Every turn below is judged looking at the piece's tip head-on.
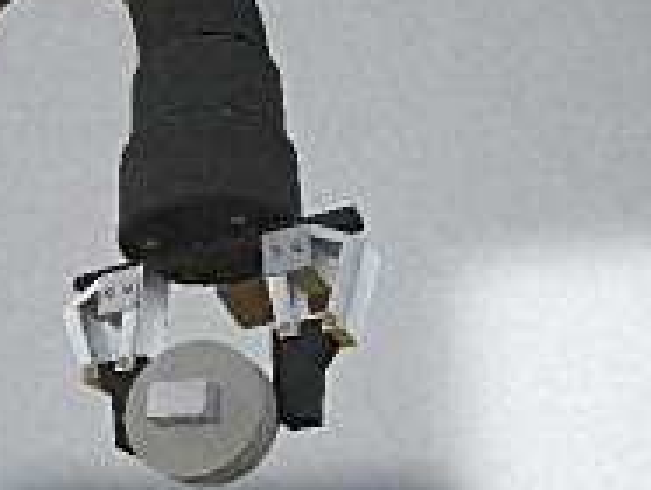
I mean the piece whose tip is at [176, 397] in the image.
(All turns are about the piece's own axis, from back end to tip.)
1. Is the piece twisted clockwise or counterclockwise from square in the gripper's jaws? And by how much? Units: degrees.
clockwise, 6 deg
